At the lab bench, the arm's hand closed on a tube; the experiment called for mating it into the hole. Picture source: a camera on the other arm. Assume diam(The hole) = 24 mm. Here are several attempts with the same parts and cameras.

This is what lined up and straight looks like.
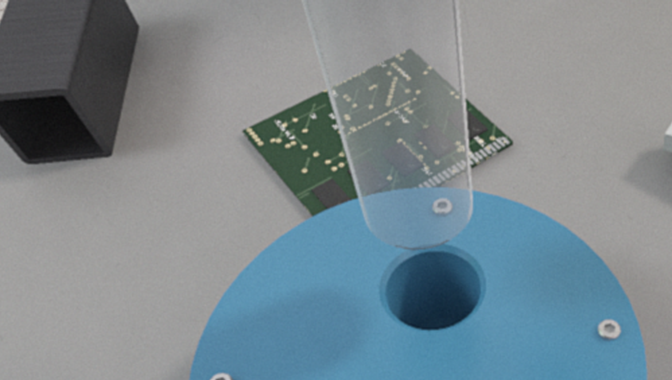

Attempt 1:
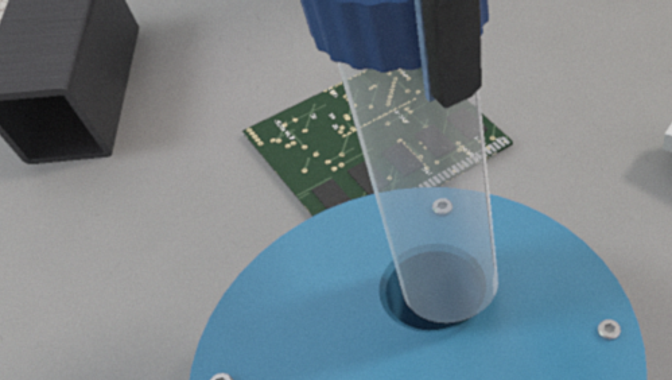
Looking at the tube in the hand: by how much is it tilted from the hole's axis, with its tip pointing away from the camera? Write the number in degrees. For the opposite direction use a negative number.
-5

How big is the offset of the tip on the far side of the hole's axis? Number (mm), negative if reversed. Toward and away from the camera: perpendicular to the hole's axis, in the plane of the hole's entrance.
-3.4

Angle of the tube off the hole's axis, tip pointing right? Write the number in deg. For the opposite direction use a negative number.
2

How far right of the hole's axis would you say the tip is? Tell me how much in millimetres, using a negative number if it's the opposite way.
4.4

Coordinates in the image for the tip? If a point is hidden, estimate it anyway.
[451, 286]

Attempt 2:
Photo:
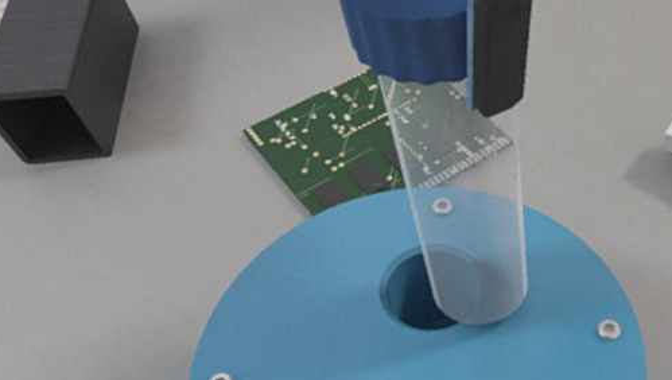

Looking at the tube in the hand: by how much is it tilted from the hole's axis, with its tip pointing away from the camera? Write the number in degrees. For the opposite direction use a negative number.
-4

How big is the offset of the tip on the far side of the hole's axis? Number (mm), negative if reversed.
-3.8

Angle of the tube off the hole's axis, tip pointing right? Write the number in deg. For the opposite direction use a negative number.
3

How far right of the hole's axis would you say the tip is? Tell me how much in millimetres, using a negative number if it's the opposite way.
11.7

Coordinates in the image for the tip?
[480, 288]

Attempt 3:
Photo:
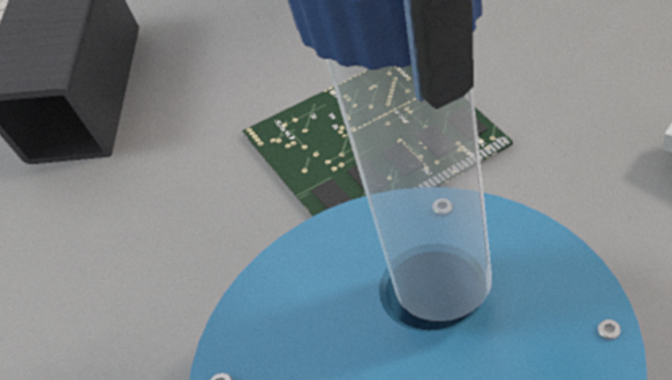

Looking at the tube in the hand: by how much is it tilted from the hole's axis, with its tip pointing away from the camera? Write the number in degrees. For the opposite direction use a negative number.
-4

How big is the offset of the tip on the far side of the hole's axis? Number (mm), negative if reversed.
-4.3

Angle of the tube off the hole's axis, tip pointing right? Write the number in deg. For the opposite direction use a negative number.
2

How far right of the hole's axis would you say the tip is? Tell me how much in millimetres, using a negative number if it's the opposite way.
2.8

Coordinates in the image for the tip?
[443, 283]

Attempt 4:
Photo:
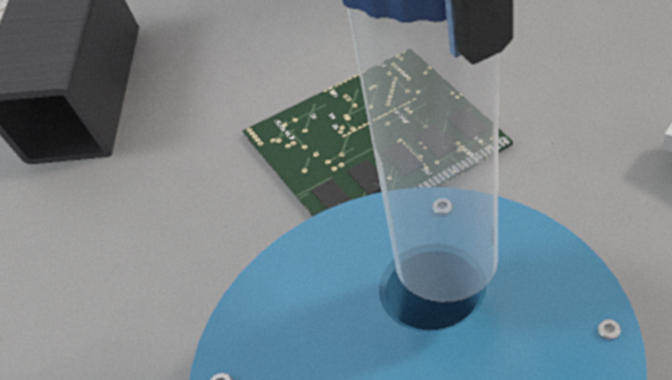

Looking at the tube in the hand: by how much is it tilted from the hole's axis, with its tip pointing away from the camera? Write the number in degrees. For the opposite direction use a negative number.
-3

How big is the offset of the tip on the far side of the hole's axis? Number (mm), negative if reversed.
-4.2

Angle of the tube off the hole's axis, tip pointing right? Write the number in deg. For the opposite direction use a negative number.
-2

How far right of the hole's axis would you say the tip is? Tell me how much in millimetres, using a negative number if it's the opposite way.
4.2

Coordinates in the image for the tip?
[446, 263]

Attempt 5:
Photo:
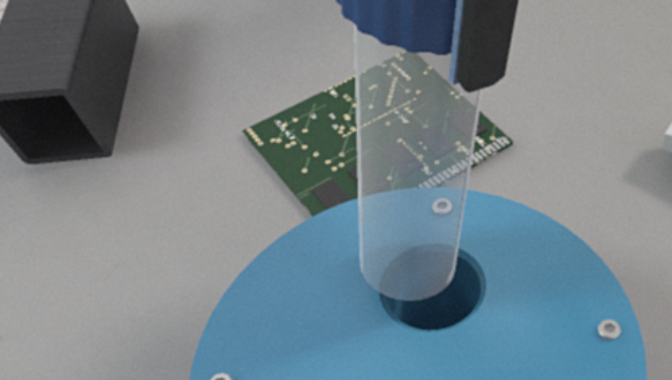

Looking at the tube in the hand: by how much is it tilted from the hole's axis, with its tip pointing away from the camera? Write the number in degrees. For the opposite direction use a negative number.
-2

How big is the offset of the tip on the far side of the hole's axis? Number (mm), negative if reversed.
4.6

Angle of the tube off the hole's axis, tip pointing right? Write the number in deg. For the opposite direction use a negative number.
-10

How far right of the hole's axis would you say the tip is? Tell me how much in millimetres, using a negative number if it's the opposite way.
-5.0

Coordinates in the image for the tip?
[408, 265]

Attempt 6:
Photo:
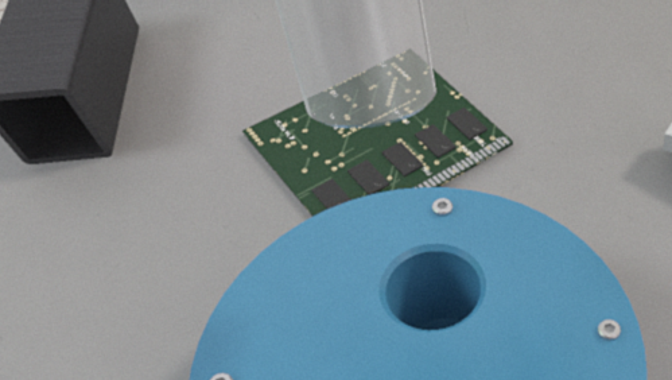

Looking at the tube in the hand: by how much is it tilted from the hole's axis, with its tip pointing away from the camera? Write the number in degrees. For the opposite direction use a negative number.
-20

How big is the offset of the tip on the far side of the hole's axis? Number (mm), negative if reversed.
2.8

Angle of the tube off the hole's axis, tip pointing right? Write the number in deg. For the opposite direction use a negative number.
0

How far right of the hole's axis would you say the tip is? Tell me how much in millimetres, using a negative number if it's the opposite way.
-4.8

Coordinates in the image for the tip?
[372, 103]

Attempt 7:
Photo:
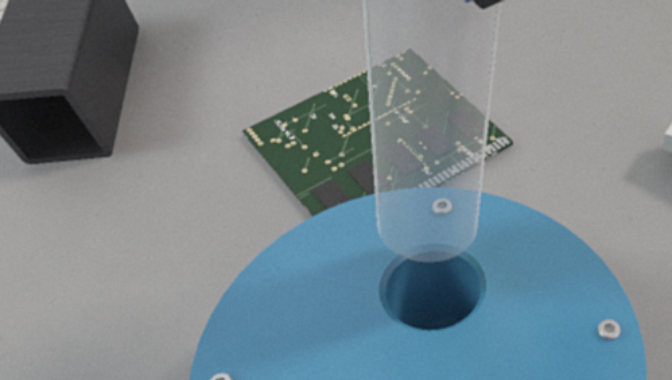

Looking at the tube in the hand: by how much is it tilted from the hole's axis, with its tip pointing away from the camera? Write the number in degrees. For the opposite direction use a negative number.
-3

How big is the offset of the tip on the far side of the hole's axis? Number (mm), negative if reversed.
5.9

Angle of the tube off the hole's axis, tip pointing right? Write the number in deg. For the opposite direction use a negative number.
-7

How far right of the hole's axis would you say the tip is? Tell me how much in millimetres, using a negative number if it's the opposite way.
1.2

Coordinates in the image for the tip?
[427, 227]
